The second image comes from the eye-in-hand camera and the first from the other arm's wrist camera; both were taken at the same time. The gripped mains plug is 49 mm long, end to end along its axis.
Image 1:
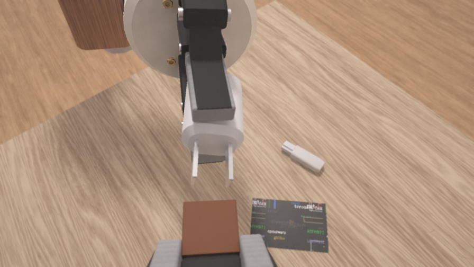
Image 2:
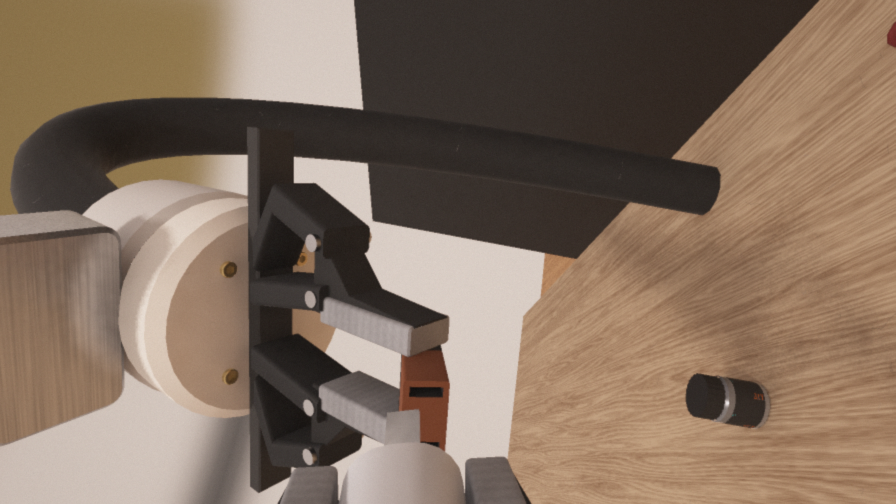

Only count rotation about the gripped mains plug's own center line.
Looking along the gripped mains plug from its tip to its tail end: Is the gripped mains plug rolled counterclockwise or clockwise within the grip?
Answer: clockwise
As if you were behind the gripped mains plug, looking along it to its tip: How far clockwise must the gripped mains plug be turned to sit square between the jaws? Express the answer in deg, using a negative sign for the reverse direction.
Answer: 5.1
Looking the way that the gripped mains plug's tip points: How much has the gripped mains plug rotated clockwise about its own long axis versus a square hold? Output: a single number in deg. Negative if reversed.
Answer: -5.1
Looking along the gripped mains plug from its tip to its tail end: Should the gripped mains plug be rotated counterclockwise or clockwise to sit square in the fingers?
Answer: counterclockwise
